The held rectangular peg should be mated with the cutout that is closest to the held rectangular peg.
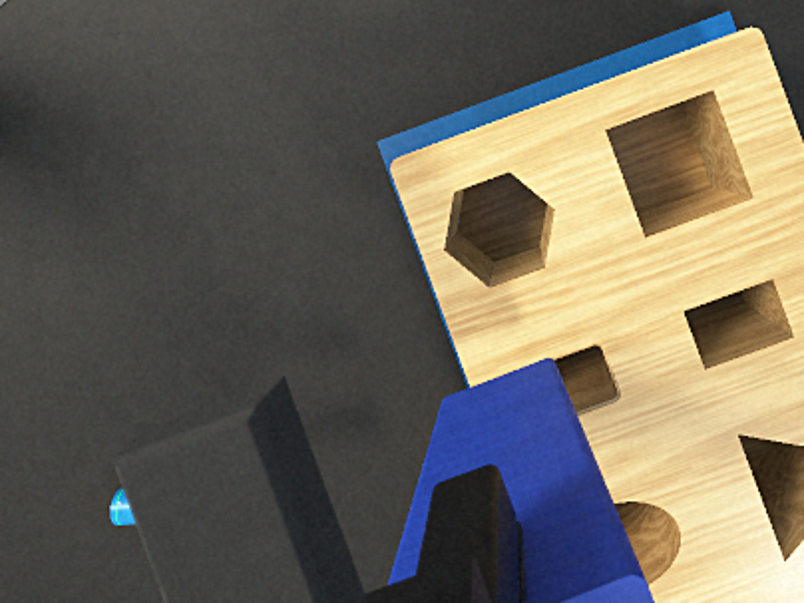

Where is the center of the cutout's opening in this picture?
(558, 389)
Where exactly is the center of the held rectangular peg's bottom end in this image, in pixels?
(507, 407)
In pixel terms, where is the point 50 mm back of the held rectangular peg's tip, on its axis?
(510, 465)
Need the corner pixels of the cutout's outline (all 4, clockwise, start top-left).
(497, 381), (600, 344), (619, 397), (516, 434)
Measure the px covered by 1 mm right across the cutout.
3.0
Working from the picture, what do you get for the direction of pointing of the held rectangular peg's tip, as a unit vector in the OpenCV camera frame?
[-0.01, 0.11, 0.99]
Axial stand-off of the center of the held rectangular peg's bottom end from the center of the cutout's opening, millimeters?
26 mm
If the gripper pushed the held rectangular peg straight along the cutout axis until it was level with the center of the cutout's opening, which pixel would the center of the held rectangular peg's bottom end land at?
(508, 377)
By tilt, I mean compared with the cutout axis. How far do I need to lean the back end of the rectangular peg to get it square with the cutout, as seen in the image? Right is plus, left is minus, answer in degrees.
-2°
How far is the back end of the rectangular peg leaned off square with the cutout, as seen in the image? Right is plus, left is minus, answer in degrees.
2°
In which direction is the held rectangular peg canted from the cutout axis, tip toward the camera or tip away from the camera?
Away
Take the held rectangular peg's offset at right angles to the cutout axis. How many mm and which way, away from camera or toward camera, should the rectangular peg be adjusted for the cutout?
5 mm away from the camera.
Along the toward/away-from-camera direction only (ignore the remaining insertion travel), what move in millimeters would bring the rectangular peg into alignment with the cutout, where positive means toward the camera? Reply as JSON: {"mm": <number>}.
{"mm": -5}
